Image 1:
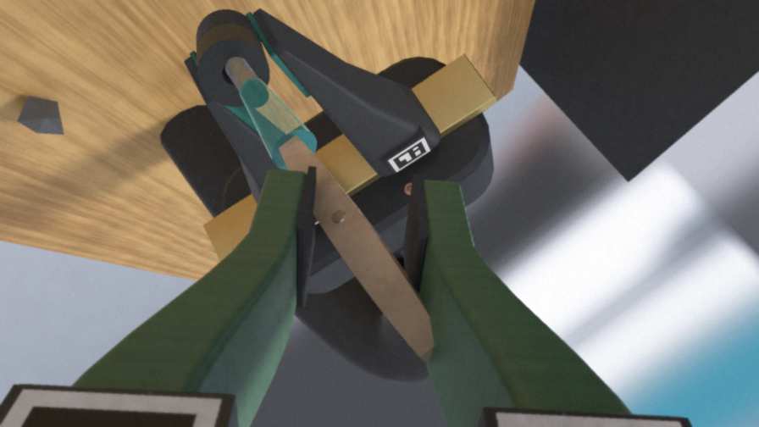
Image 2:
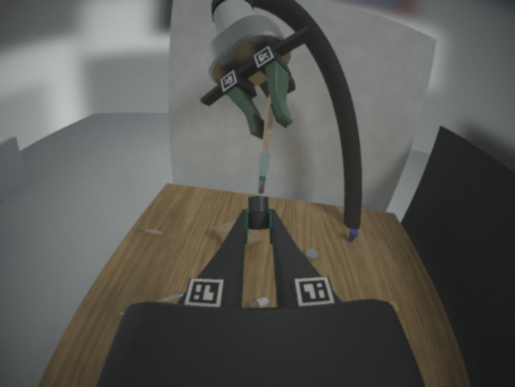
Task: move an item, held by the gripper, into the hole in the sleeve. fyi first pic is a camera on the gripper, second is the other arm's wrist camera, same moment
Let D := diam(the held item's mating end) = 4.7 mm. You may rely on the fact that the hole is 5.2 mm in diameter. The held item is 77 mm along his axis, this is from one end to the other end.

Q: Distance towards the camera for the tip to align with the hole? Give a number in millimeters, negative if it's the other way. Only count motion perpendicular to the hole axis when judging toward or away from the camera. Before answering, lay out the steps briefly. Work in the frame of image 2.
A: Image 2: tip at (260, 193), hole at (258, 197)
Image 1: tip at (234, 64), hole at (234, 74)
Let g be the gap along the axis, d the offset away from image 2's camera, and s the offset to the right in image 2
s ≈ 1.8 mm
In image 2 it looks 2.8 mm out along the axis: 0.99 g - 0.1 d = 2.8
In image 1 it looks -2.0 mm out along the axis: 0.35 g - 0.83 d - 0.43 s = -2.0
Solving: g = 3.1 mm, d = 2.8 mm
So: 2.8
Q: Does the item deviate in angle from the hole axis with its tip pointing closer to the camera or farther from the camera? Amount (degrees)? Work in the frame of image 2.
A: farther, 17 deg
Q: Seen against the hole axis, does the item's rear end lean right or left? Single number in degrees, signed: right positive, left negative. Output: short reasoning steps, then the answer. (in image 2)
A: Tip at (260, 193)
50 mm back along its center line: (268, 127)
If it were straight, that would be at (259, 132)
The difference has a component of 7.9 px right
At about 1.29 px/mm, that's 7.9 / 1.29 = 6.1 mm
Its rear end leans asin(6.1 / 50) = 7° that way, so its tip points left
So: 7
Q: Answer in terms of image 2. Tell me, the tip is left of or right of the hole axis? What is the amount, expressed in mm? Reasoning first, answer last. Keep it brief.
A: Tip at (260, 193), hole at (258, 197)
Gap along the axis ≈ 3.1 mm
Pushed straight in, it lands at (260, 197)
Its miss has a component of 2.4 px right
Scale that way ≈ 1.32 px/mm
Offset = 2.4 / 1.32 = 1.8 mm
So: right, 1.8 mm
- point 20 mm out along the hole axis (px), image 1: (241, 112)
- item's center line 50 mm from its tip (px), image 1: (343, 220)
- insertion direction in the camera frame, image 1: [-0.27, -0.56, 0.79]
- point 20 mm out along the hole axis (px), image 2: (257, 171)
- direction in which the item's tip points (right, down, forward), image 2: [-0.11, 0.98, 0.18]
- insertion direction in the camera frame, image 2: [0.01, 0.99, -0.12]
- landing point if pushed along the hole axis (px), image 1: (233, 59)
